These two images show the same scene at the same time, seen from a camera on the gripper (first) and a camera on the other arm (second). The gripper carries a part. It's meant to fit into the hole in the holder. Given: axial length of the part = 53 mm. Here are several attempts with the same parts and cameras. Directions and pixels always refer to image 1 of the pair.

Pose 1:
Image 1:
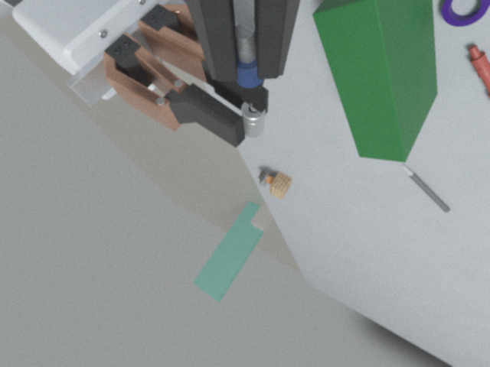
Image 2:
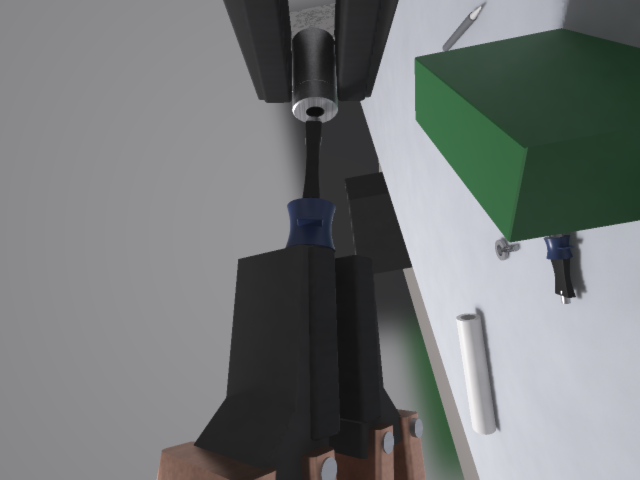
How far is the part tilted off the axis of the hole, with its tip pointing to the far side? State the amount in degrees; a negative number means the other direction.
0

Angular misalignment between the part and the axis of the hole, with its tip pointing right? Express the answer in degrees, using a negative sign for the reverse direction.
+5

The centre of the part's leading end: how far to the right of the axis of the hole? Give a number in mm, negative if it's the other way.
+0.6

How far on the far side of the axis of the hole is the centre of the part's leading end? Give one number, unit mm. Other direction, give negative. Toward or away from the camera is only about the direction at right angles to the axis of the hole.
-1.1
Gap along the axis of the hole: 2.2 mm

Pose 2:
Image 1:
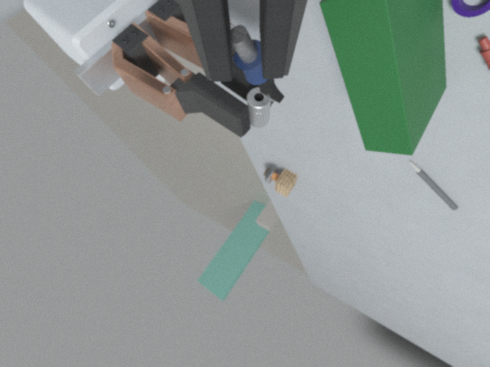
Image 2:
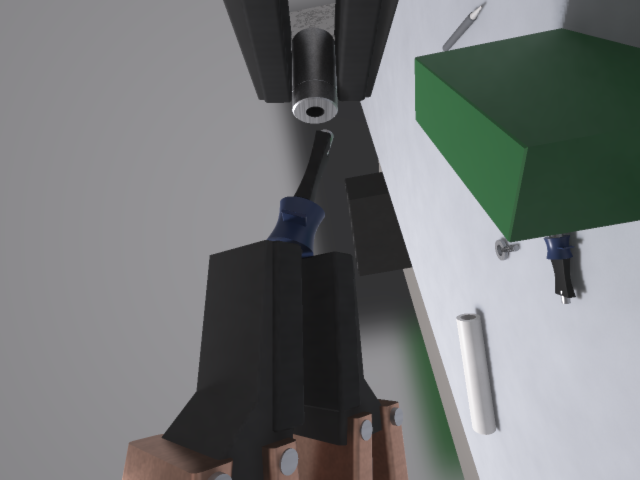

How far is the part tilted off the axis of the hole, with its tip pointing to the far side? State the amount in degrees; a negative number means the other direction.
+8

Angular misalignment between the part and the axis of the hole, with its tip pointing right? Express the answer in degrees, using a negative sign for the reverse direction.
+18

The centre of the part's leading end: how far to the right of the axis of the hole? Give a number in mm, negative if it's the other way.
+8.5

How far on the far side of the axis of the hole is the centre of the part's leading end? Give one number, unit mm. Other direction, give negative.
-1.9
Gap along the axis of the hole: 3.0 mm
